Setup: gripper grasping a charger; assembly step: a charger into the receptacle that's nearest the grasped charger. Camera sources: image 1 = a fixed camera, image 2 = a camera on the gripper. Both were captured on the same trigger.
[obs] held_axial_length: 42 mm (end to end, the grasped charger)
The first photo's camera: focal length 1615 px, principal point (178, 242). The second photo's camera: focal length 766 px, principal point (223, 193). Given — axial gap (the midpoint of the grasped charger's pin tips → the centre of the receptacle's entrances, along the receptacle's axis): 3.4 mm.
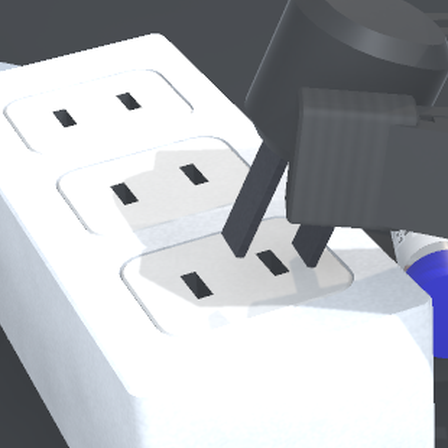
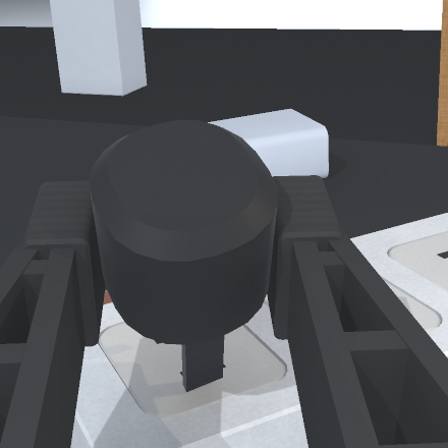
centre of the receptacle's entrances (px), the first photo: (234, 273)
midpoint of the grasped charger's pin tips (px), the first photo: (267, 252)
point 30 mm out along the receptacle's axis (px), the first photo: (218, 98)
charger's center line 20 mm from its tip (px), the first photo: (319, 141)
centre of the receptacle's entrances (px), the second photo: (187, 351)
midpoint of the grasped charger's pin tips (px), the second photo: (187, 351)
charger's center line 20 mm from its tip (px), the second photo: (185, 276)
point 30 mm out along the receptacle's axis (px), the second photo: (174, 188)
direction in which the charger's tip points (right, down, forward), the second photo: [-0.02, 0.69, 0.72]
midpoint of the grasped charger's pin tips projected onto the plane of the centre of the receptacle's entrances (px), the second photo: (188, 368)
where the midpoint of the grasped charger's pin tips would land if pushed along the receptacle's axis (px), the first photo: (268, 271)
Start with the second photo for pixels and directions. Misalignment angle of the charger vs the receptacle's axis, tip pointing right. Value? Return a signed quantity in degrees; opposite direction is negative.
-2
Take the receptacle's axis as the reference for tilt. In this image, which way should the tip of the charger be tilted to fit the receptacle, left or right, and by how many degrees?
Right, 2 degrees
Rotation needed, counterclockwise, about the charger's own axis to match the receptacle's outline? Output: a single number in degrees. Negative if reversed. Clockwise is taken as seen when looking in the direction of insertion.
1
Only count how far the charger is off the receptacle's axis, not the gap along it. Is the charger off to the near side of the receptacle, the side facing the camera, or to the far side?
near
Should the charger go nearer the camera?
No
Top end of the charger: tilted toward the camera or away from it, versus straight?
Toward
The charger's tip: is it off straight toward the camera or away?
Away, by 26°.
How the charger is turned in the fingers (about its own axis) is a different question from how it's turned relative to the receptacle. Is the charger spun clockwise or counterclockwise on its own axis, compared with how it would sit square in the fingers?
counterclockwise
